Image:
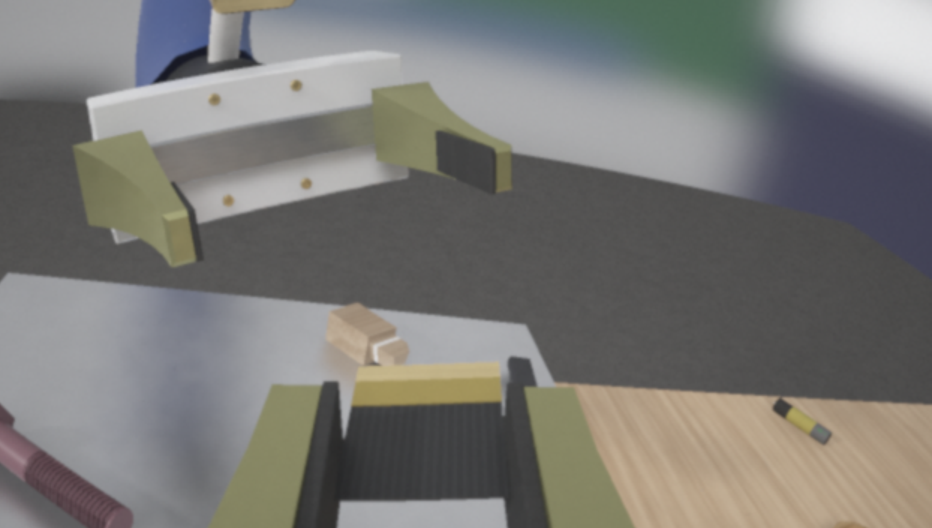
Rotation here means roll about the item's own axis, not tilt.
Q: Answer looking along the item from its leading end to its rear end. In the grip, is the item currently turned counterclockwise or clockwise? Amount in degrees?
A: 4.6 degrees clockwise
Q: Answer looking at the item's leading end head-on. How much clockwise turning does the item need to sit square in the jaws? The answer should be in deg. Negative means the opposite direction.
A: -4.6
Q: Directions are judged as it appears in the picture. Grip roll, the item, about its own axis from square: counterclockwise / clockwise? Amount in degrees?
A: 4.6 degrees counterclockwise
